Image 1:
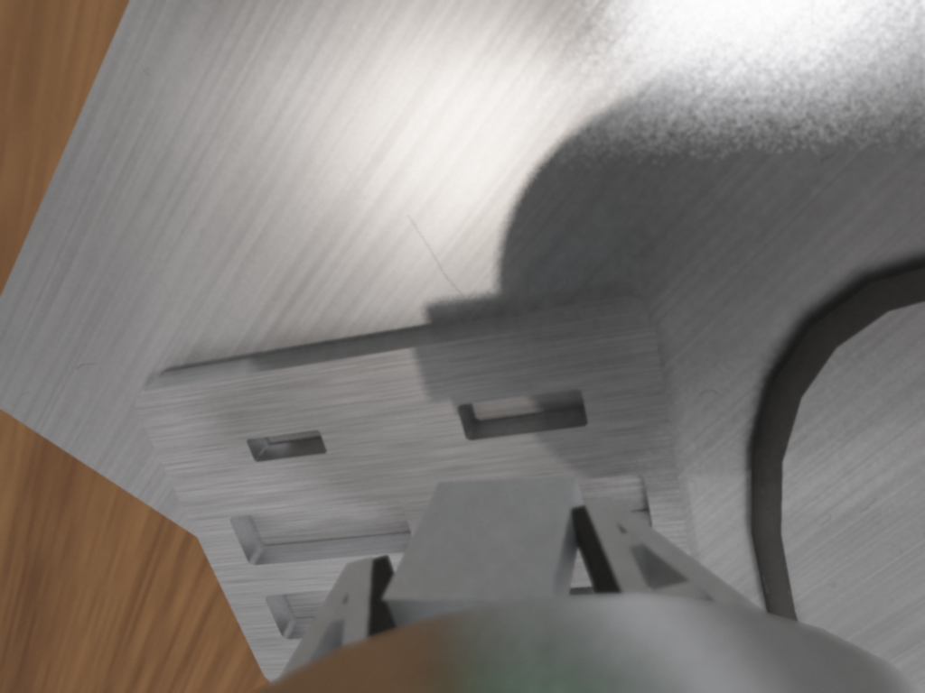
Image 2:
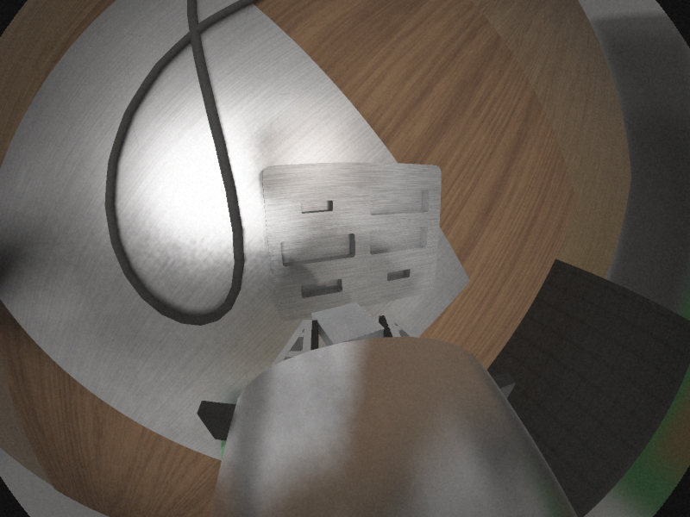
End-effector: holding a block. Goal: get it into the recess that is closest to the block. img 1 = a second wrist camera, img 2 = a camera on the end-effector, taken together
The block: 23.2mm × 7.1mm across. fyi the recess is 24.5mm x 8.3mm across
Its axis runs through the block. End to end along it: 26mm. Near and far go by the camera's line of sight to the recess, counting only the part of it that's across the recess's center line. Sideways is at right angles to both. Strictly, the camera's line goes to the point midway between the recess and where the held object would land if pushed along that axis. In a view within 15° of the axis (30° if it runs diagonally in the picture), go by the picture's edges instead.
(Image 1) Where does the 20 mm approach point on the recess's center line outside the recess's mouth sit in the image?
[511, 475]

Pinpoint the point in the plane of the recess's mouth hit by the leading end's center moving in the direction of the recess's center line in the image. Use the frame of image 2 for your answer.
[320, 290]

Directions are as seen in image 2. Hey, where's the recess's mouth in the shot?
[322, 288]

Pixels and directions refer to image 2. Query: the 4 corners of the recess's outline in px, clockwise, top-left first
[300, 285], [341, 278], [342, 291], [301, 298]

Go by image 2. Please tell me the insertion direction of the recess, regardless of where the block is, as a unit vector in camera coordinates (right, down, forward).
[-0.32, -0.29, 0.90]

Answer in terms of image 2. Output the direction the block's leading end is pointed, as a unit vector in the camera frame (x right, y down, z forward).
[-0.42, -0.28, 0.86]

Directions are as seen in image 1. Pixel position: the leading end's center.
[509, 497]

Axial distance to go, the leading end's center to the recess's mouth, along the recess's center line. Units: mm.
27.4 mm

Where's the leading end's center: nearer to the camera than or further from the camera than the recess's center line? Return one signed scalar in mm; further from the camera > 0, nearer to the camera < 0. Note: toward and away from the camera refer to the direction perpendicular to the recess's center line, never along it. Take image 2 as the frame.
+0.6

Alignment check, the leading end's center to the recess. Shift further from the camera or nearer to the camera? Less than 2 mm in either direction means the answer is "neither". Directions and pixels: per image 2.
neither

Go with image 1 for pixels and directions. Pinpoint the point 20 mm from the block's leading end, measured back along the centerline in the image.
[479, 586]

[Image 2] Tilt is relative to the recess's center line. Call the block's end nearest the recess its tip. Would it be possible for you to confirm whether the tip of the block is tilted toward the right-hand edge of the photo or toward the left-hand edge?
It is tilted toward the left-hand edge.

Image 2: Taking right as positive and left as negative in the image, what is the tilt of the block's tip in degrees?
-5°

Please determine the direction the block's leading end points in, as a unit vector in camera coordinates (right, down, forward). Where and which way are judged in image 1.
[0.26, -0.44, 0.86]

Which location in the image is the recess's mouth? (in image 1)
[521, 415]

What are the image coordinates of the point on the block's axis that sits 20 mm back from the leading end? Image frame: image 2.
[353, 335]

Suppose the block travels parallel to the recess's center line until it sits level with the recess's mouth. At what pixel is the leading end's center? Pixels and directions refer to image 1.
[524, 410]

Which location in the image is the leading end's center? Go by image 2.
[334, 313]

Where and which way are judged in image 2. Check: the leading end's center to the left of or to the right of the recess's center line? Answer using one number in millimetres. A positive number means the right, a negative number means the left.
-1.2

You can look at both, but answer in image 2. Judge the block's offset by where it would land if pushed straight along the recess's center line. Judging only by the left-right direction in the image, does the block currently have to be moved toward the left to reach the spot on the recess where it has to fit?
No

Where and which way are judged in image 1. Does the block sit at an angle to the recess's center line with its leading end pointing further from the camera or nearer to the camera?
Nearer
